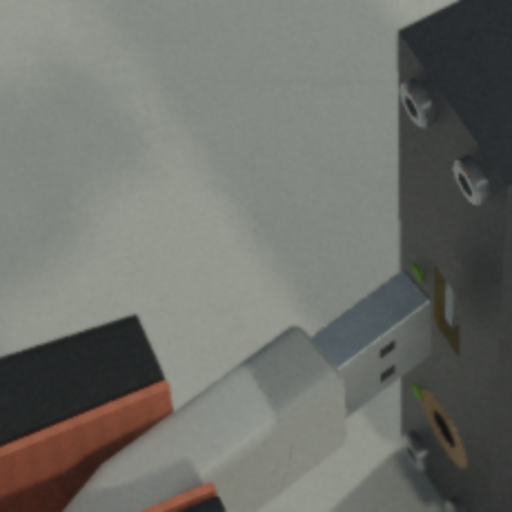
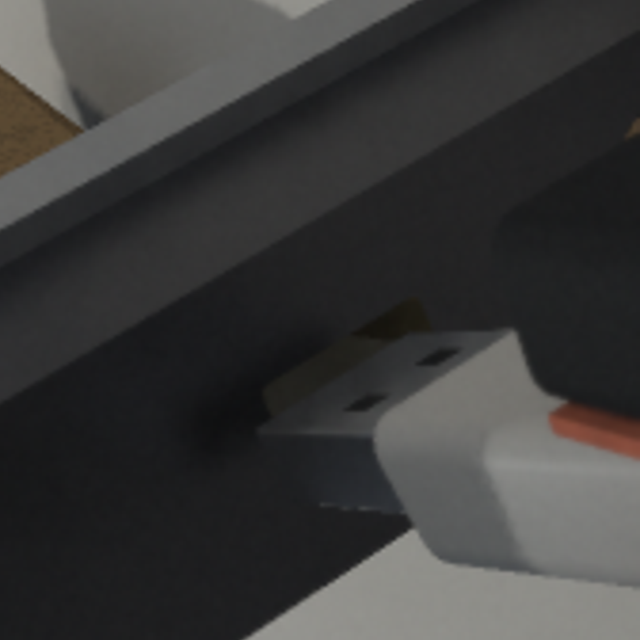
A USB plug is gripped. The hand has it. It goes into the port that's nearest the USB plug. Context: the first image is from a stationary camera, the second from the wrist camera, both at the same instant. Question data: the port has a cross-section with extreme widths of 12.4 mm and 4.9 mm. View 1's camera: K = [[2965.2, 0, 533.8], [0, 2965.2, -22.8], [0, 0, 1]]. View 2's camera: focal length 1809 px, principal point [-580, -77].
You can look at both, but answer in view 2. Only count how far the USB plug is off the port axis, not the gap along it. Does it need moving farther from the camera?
Yes.

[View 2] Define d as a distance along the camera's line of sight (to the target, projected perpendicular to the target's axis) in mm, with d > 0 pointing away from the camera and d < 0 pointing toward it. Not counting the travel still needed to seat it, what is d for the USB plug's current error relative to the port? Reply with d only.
-3.1

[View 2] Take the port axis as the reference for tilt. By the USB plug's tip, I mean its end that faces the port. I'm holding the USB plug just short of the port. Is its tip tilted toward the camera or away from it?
Away from the camera.

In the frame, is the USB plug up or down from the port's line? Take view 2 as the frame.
It's down from the line in the frame.

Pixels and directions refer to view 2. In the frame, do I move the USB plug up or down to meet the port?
up

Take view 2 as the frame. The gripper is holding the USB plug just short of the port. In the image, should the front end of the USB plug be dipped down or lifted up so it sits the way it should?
up
